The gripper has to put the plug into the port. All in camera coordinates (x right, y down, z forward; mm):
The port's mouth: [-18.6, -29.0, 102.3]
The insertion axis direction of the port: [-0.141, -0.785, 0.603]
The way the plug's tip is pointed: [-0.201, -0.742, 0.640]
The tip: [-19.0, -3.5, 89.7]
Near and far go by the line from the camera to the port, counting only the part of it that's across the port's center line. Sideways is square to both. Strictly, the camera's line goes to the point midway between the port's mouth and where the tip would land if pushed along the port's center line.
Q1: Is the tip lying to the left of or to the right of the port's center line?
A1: Left
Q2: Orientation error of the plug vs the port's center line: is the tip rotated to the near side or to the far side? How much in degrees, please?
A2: 4 degrees to the far side
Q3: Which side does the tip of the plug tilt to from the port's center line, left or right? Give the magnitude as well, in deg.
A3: 3 degrees left
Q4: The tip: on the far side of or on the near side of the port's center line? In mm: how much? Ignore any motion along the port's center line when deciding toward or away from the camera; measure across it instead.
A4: 6 mm to the far side
